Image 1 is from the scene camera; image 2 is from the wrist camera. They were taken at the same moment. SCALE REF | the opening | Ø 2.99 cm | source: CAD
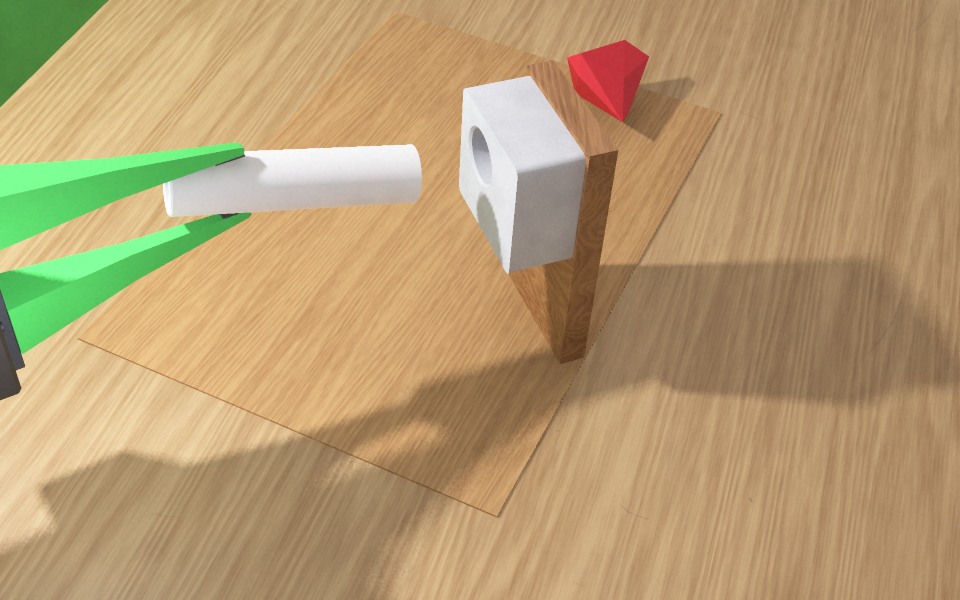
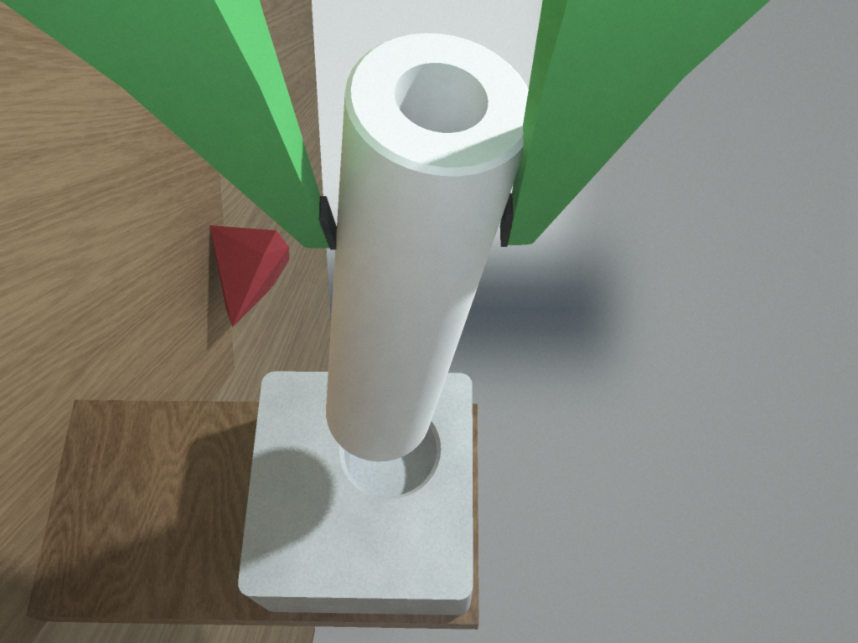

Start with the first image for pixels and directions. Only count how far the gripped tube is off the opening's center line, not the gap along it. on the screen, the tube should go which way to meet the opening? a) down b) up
b
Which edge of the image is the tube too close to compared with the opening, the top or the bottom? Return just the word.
bottom
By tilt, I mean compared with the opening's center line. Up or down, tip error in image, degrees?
Down 9°
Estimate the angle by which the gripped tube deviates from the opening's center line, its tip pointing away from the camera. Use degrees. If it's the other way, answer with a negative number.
4
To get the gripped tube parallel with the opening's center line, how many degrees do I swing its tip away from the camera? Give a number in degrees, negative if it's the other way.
-4
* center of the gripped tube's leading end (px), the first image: (412, 173)
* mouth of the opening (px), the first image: (480, 156)
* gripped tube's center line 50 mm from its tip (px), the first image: (315, 178)
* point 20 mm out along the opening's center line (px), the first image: (443, 164)
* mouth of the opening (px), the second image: (390, 449)
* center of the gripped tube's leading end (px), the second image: (378, 411)
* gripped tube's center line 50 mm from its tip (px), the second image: (395, 325)
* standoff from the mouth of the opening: 37.3 mm
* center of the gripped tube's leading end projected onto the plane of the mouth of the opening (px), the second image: (387, 451)
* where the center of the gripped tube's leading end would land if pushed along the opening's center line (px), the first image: (480, 159)
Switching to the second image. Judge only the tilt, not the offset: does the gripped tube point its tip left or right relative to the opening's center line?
left
